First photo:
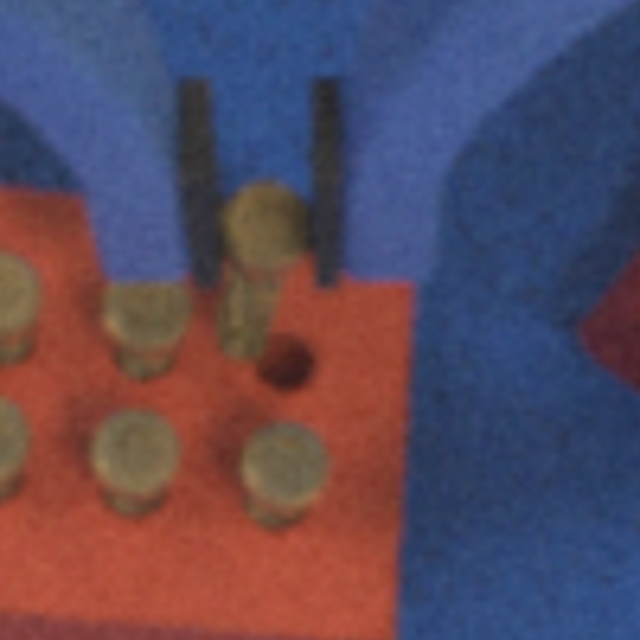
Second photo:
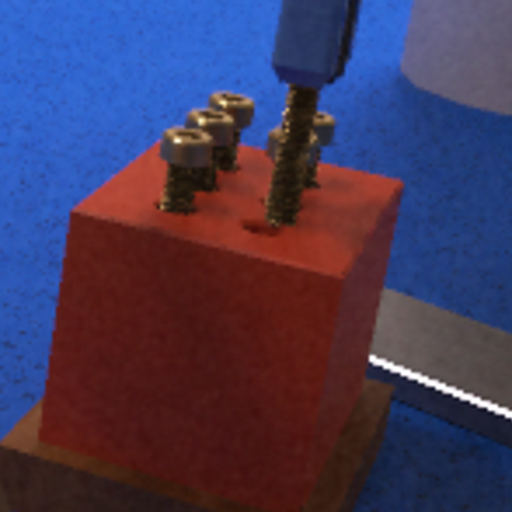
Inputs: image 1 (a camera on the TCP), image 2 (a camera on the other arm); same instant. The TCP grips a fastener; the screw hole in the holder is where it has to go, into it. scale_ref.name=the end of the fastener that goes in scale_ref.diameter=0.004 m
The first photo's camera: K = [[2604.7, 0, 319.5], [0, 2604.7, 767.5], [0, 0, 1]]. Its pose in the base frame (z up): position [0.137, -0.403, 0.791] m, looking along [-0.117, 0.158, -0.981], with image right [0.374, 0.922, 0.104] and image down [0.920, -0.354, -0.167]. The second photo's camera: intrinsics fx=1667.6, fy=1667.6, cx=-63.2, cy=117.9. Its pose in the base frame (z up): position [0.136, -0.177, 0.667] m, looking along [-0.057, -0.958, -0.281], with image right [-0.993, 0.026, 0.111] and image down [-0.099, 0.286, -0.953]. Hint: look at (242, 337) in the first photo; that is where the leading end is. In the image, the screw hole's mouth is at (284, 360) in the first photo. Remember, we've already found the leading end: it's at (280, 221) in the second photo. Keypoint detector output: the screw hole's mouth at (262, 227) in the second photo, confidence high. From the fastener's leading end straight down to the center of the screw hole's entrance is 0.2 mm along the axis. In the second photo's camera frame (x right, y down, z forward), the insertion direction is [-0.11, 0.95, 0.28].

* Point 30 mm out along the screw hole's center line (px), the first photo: (327, 210)
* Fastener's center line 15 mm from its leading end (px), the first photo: (258, 266)
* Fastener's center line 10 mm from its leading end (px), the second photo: (294, 143)
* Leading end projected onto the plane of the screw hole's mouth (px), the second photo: (280, 222)
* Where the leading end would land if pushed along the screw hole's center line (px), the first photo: (241, 338)

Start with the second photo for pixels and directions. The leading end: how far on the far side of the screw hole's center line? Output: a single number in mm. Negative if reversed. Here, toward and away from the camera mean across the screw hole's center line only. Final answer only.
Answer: +3.1

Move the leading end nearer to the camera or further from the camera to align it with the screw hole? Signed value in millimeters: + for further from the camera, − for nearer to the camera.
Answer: -3.1
